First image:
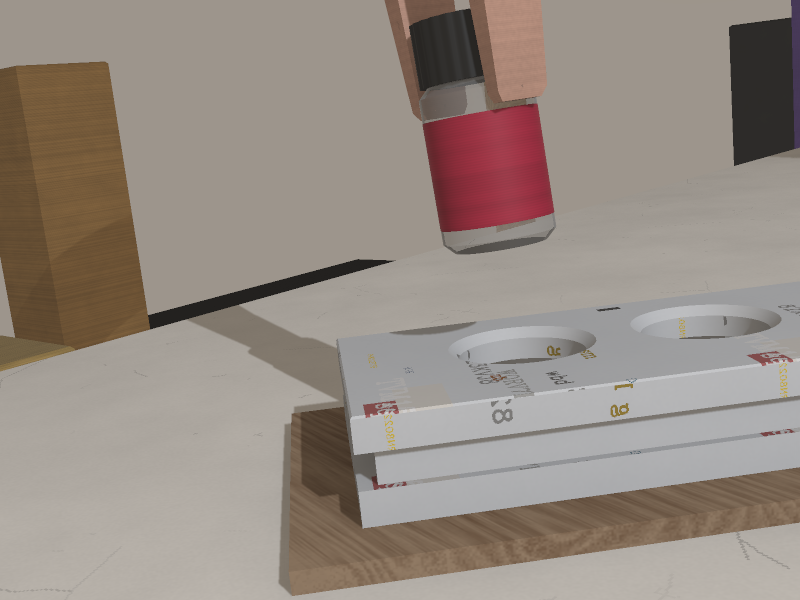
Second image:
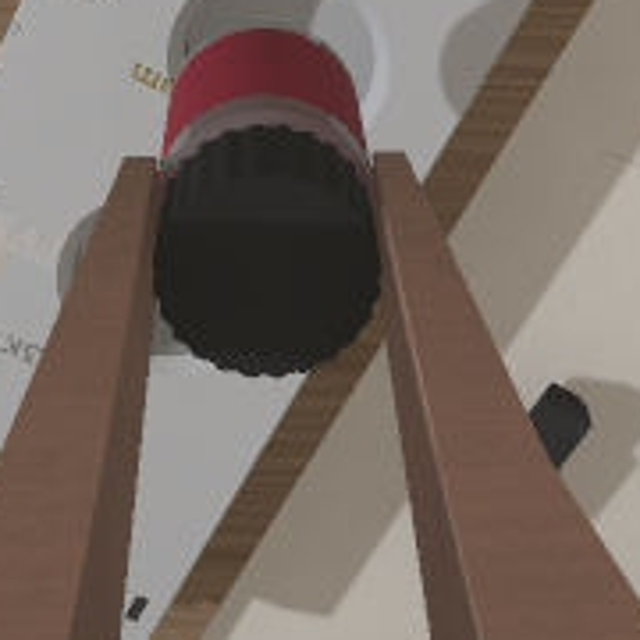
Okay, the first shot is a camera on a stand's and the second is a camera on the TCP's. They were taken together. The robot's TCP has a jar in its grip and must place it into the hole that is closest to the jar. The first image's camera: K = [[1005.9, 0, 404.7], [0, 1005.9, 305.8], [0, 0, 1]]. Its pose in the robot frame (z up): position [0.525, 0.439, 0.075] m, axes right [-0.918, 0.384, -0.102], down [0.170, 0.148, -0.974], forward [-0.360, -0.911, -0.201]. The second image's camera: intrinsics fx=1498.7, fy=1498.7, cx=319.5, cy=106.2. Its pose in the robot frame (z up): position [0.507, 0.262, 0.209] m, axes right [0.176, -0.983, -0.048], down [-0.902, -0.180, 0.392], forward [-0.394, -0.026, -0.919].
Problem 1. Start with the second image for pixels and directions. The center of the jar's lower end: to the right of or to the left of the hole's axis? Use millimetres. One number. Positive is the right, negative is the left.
-0.8

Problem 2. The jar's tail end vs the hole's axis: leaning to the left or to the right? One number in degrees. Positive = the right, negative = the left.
5

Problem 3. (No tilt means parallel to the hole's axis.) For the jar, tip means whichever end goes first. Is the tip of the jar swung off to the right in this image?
No.

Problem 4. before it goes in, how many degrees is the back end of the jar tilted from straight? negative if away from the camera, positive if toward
+3°

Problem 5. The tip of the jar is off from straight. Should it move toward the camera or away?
toward

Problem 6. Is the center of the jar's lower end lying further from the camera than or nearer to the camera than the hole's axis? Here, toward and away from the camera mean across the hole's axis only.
nearer

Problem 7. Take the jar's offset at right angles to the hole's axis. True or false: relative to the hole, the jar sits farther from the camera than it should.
False
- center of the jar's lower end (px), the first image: (501, 245)
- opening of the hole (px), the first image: (521, 343)
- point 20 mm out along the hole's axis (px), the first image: (513, 246)
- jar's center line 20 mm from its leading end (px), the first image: (484, 143)
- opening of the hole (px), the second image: (278, 65)
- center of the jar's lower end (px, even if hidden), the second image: (263, 104)
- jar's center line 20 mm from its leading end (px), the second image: (265, 172)
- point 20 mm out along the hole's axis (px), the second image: (265, 126)
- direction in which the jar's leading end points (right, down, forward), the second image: [-0.04, -0.37, 0.93]
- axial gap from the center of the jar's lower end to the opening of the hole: 20.7 mm
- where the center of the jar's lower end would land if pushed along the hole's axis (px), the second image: (276, 43)
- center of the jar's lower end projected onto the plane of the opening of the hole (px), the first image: (509, 347)
